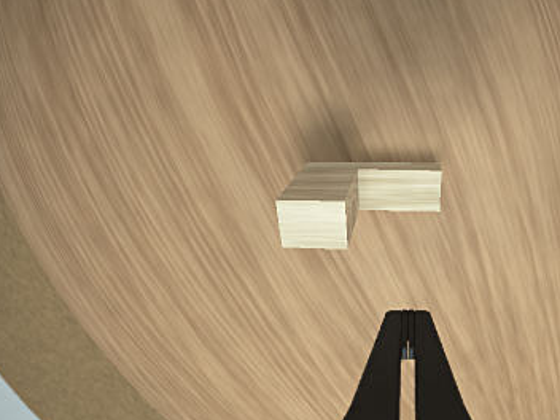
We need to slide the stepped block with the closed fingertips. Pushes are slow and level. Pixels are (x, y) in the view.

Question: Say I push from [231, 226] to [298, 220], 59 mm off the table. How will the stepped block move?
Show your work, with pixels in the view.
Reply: In the view, it goes mostly right.
The center of mass is at [345, 196]. Projected to the push's height, it's at [336, 216].
The push's line passes through the center of mass.
Pushing right, through the center of mass, slides it with almost no turn.
Answer: It slides along with almost no turn.
